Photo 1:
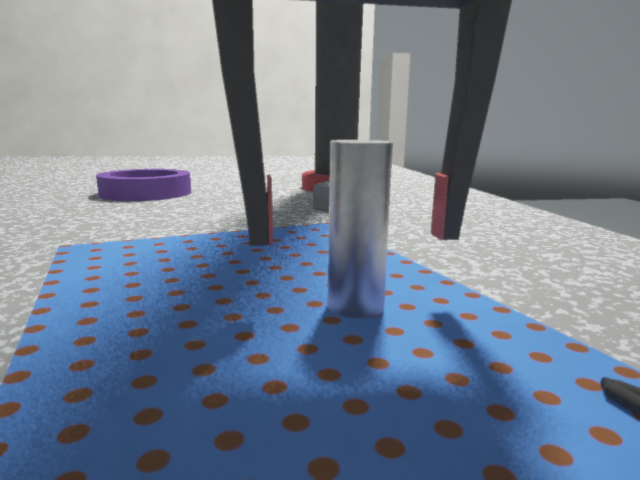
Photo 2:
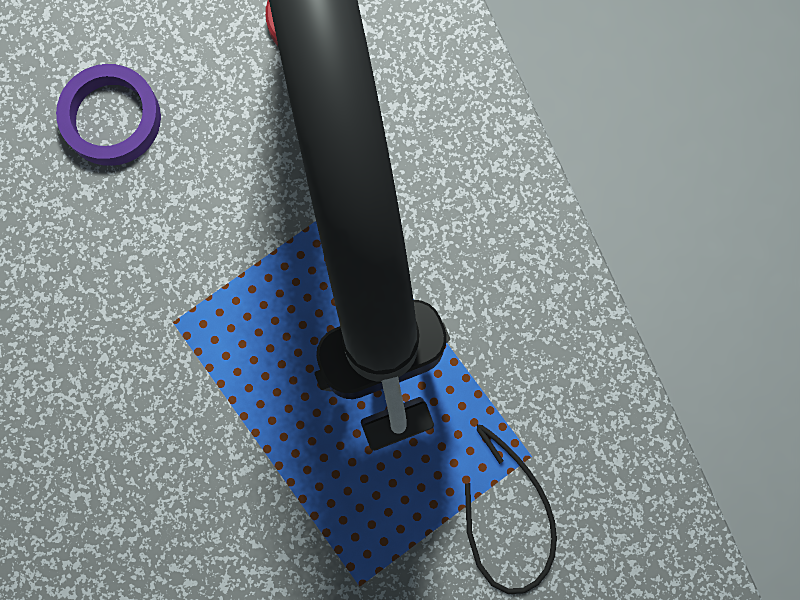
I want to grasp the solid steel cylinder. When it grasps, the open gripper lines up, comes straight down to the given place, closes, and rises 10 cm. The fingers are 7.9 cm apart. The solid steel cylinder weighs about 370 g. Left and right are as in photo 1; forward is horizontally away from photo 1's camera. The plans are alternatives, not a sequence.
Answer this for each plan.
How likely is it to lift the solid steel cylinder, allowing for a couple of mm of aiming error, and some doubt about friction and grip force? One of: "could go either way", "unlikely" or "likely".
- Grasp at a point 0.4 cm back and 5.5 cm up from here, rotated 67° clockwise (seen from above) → unlikely
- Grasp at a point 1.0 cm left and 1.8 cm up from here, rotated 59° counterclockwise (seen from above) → could go either way
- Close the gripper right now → likely
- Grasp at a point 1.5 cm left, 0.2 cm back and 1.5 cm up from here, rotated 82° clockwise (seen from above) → unlikely
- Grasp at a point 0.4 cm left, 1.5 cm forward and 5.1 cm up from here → unlikely
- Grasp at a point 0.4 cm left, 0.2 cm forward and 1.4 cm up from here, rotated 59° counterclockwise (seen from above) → likely
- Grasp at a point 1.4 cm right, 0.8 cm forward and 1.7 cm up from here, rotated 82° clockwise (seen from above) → unlikely
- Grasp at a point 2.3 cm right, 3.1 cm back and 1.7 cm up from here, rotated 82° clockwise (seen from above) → unlikely
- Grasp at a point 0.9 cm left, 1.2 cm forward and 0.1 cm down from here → unlikely
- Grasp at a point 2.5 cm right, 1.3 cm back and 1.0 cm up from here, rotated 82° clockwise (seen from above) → unlikely
